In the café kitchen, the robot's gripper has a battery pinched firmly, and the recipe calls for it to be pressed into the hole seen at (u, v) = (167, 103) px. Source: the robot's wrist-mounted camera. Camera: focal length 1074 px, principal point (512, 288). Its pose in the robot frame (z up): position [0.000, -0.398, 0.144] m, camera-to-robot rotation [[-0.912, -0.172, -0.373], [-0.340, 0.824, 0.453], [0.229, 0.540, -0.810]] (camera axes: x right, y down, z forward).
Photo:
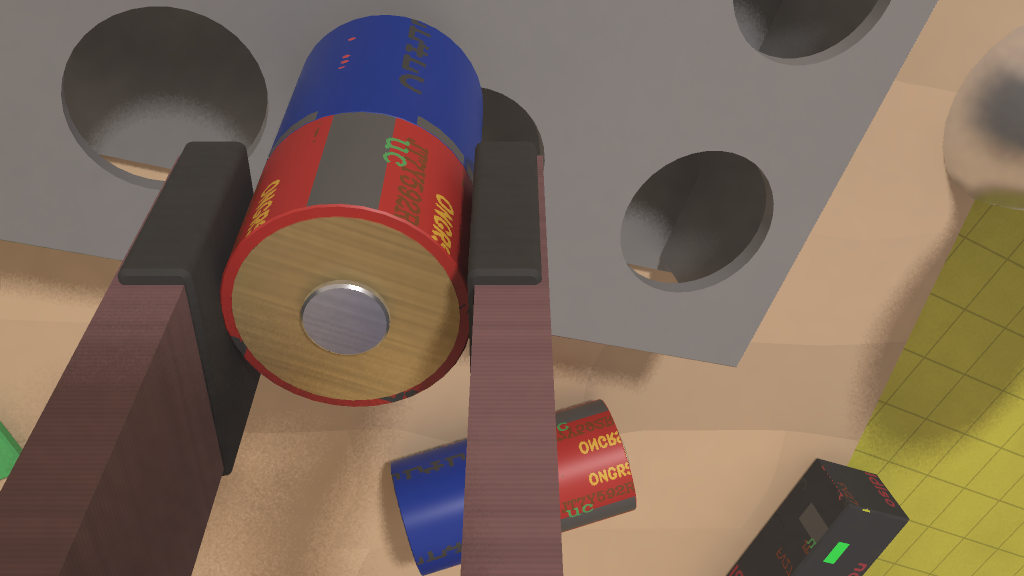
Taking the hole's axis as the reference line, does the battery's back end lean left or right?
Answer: Left
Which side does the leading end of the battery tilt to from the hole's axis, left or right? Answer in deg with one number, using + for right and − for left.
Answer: 13
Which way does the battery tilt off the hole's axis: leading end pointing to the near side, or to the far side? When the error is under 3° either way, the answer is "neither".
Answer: neither
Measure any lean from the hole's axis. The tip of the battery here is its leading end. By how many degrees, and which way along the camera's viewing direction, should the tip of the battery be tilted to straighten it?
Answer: 2° away from the camera
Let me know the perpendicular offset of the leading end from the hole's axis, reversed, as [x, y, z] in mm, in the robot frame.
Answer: [28.8, 10.5, 0.0]
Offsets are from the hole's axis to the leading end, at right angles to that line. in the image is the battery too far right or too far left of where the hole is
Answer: too far right
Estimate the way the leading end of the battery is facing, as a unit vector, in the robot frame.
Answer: [-0.21, -0.11, -0.97]
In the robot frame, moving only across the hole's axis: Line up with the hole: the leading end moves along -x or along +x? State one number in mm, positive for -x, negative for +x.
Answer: -28.8
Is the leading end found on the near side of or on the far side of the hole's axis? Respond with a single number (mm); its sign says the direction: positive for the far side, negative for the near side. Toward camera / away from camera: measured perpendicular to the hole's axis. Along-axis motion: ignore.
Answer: 0.4
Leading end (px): (391, 102)
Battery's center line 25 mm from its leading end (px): (372, 192)
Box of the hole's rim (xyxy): [61, 7, 267, 190]
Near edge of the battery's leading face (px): (384, 13)
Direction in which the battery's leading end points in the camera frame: [0.00, -0.58, 0.82]
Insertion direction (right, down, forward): [-0.23, -0.54, 0.81]
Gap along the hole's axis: 6.4 mm
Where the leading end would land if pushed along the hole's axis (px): (385, 84)
